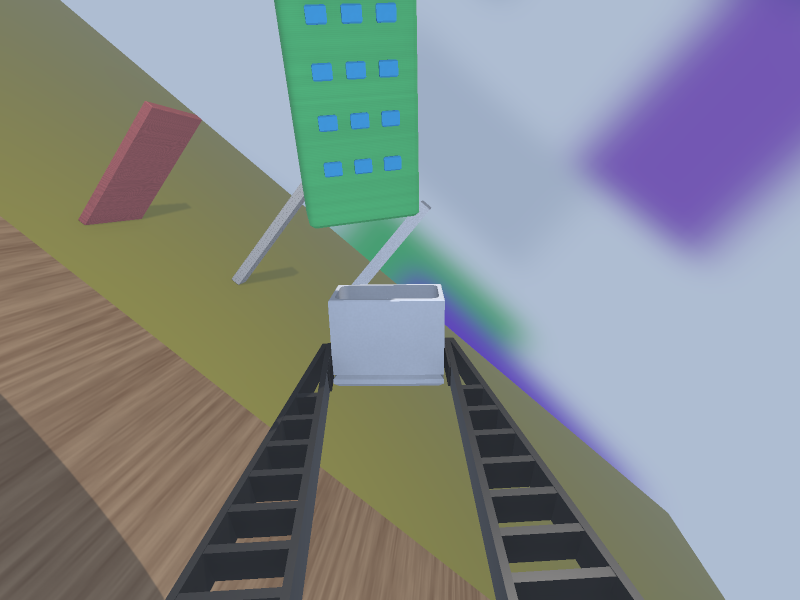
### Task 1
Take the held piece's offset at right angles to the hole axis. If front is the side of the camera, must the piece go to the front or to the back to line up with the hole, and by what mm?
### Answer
To the back, 3.6 mm.
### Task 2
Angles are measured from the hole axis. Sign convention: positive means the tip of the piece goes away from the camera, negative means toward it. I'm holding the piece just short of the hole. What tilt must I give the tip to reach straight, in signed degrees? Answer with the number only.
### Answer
-14
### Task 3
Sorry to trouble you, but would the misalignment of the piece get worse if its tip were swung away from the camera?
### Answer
Yes
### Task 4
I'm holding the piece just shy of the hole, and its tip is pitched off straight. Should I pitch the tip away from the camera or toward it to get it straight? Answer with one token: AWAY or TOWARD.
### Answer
TOWARD
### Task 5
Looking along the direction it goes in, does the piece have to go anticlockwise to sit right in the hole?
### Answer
No
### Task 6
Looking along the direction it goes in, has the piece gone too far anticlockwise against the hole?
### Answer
Yes
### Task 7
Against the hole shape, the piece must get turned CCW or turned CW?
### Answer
CW
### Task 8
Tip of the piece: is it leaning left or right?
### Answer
Right.
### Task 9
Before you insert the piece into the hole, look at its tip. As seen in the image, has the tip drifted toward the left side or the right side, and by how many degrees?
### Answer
The right side, 2 degrees
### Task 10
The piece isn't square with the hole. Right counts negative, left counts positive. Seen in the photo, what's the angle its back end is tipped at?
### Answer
2°
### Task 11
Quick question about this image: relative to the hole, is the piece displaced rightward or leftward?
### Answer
It's displaced leftward.
